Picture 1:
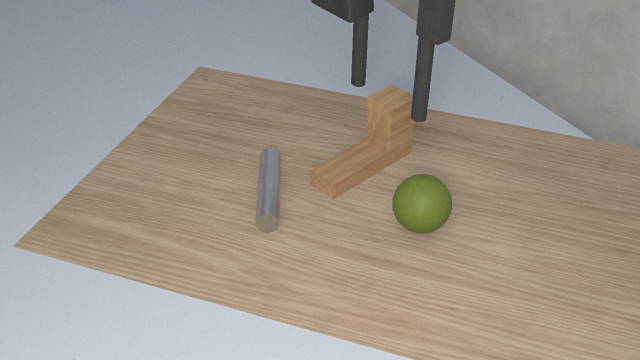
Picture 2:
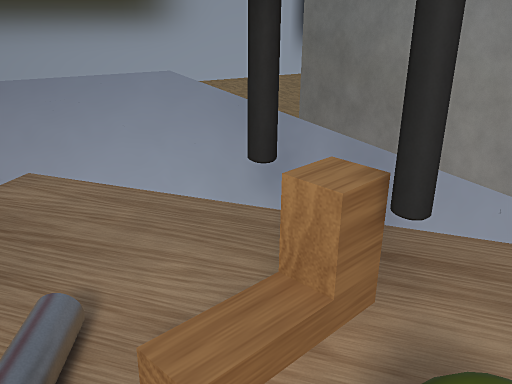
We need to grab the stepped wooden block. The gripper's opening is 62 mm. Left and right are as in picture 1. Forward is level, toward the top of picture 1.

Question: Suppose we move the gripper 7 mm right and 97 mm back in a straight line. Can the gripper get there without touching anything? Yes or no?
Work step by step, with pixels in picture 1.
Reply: Path of the gripper's tip: (387, 100) to (406, 165)
Height above the table: 56 mm to 56 mm
After 25 mm, a finger hits the stepped wooden block at (367, 99).
Answer: No
